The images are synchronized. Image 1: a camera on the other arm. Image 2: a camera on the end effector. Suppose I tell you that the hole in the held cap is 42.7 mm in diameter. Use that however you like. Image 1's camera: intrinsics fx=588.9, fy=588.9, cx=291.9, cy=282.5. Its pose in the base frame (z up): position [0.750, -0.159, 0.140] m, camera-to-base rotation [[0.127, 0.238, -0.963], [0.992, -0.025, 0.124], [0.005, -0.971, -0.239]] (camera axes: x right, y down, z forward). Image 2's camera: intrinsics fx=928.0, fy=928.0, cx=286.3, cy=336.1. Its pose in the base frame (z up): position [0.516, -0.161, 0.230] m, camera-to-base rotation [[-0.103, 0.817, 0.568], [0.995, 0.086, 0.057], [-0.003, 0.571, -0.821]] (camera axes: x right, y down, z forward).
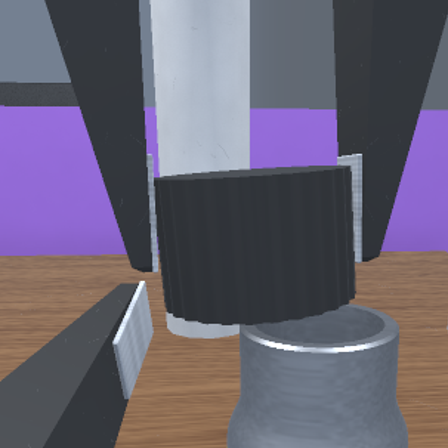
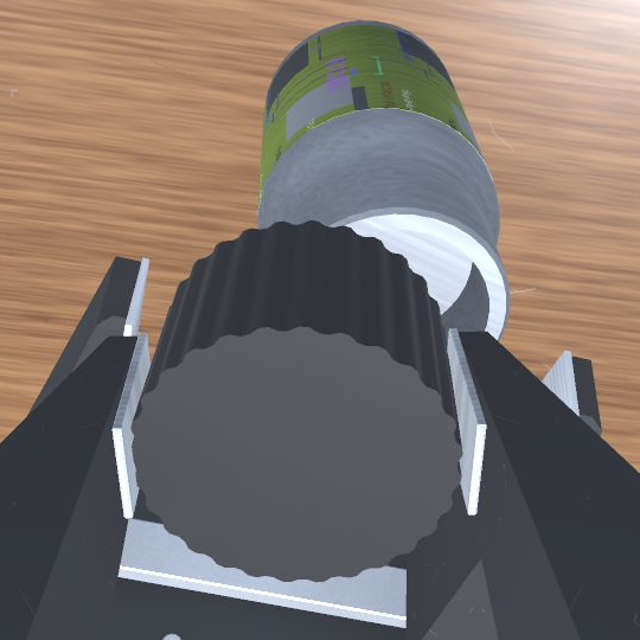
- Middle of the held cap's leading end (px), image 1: (261, 297)
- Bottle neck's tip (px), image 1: (319, 321)
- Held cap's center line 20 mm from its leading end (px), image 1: (255, 217)
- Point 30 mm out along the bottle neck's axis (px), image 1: (321, 207)
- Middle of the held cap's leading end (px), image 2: (304, 346)
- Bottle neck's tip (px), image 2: (392, 315)
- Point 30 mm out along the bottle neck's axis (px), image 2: (410, 425)
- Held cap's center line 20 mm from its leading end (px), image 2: (298, 418)
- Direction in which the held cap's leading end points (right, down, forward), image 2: [0.06, -0.55, 0.84]
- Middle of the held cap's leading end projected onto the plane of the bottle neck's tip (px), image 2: (303, 320)
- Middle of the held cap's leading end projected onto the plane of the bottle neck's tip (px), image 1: (261, 326)

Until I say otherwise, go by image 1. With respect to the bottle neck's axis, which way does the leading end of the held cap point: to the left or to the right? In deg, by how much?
Right, 4°

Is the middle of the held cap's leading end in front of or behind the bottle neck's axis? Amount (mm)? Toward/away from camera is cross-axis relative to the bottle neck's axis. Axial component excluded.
In front, 4.7 mm

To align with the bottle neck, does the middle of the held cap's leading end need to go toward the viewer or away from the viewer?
Away
